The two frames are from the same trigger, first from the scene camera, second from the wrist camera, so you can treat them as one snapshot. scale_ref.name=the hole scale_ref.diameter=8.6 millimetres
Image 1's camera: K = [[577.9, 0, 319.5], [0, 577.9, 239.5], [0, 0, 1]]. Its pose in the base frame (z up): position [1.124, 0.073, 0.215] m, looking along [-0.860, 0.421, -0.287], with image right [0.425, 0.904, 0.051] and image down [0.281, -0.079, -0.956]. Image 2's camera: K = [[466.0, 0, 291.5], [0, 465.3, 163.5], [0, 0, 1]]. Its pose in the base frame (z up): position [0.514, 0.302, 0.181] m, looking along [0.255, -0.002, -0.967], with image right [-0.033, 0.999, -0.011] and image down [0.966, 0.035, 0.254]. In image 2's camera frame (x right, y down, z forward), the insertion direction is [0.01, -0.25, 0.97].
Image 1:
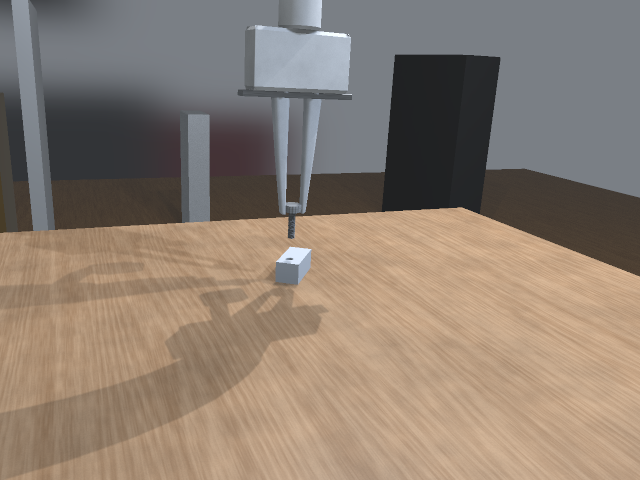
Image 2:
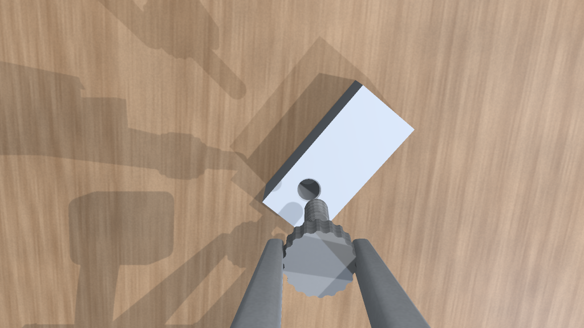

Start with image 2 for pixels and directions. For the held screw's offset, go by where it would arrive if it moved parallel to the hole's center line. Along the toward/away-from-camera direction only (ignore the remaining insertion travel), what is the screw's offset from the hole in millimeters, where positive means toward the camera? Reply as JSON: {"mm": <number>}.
{"mm": 1}

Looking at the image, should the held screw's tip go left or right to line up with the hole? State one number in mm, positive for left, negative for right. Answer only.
2

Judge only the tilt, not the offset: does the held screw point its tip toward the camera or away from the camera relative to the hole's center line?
Toward
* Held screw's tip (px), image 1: [291, 237]
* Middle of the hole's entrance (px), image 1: [289, 258]
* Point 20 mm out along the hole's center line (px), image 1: [289, 241]
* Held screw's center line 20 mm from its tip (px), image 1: [291, 220]
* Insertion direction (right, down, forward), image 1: [-0.05, 0.96, 0.29]
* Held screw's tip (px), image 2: [316, 209]
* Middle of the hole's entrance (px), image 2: [308, 190]
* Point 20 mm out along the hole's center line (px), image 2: [309, 208]
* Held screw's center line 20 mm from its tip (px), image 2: [317, 235]
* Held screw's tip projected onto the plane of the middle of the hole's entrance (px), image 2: [313, 187]
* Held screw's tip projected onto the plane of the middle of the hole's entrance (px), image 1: [290, 258]
